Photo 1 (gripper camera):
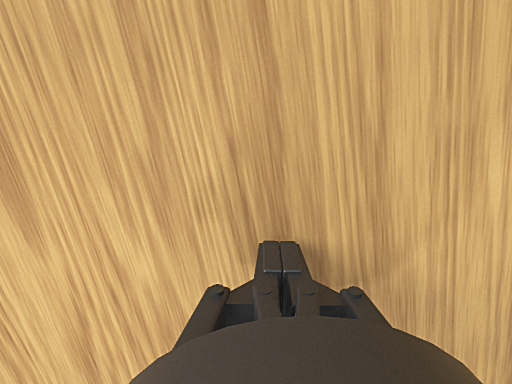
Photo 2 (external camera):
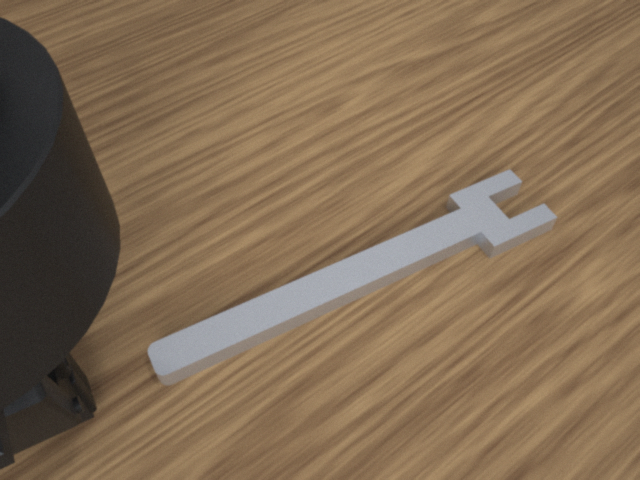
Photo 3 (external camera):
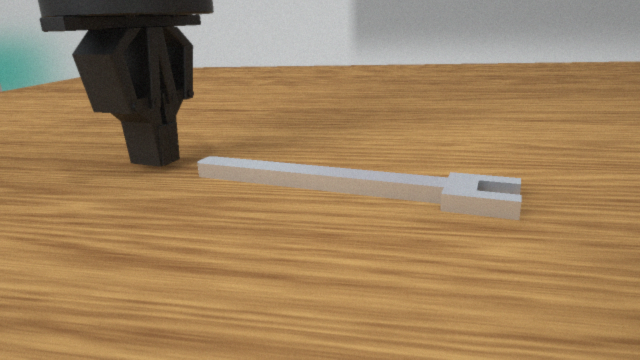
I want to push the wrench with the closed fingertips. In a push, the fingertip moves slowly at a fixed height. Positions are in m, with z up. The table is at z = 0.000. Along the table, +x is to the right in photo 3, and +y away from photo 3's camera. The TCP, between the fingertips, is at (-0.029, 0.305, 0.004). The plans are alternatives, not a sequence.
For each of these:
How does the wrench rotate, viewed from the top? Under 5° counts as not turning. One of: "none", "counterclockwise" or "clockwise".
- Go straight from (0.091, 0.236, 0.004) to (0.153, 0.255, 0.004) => counterclockwise
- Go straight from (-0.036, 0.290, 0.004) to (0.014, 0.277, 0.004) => none
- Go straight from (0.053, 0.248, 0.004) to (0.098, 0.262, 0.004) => none
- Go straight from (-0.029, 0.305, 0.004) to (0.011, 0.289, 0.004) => none
